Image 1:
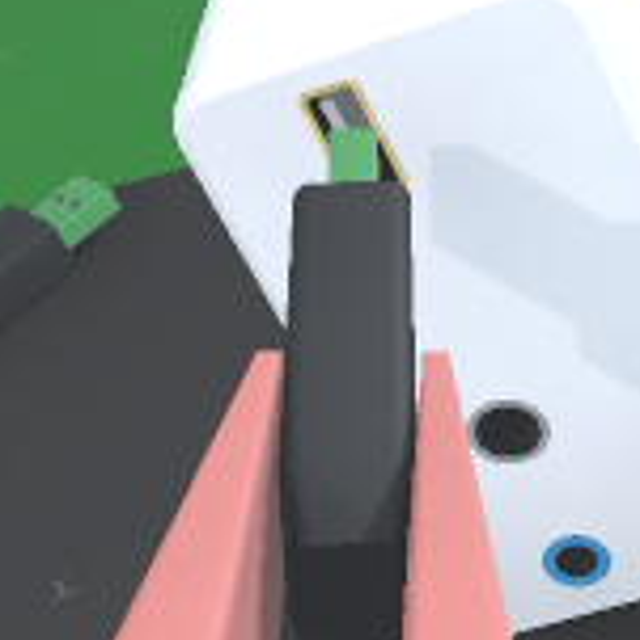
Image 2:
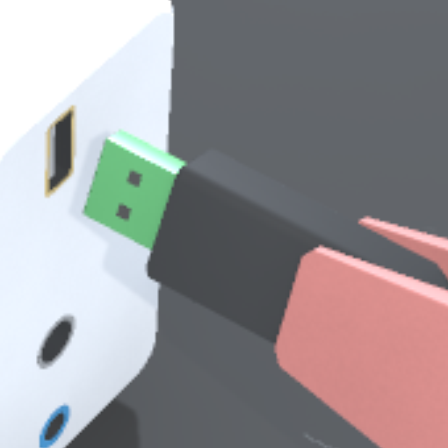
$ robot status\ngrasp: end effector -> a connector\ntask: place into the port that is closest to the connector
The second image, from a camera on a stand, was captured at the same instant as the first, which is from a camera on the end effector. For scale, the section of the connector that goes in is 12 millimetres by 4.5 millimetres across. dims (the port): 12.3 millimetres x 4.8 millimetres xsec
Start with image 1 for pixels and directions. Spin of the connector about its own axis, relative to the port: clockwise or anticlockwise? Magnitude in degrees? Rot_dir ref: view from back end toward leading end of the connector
clockwise, 22°

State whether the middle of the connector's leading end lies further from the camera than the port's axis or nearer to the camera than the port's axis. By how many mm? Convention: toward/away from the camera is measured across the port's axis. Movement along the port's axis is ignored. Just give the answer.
0 mm

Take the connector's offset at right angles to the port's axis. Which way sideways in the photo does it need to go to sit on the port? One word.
left

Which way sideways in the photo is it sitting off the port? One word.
right

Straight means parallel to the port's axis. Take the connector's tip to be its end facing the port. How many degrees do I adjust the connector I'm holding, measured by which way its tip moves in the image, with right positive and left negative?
5°

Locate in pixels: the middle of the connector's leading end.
(355, 179)

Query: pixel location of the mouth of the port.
(353, 141)

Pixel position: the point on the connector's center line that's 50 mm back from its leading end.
(351, 578)

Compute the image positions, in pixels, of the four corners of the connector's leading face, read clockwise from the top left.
(328, 128), (377, 126), (380, 229), (333, 231)

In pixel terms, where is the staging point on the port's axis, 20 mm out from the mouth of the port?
(332, 268)

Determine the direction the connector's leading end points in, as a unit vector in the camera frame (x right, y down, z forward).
[-0.06, -0.47, 0.88]

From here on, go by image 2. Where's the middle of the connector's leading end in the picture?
(101, 171)

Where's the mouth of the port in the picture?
(60, 151)

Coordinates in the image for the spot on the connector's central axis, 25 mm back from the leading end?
(260, 254)

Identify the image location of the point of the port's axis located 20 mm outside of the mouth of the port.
(179, 219)

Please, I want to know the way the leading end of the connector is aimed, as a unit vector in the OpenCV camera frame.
[-0.85, -0.45, 0.28]

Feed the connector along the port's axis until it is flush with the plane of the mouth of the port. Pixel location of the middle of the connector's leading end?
(63, 150)

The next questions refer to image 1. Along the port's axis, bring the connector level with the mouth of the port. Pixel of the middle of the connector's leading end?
(361, 141)

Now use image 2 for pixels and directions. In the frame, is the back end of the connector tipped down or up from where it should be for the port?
up

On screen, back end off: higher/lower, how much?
Higher, 2°
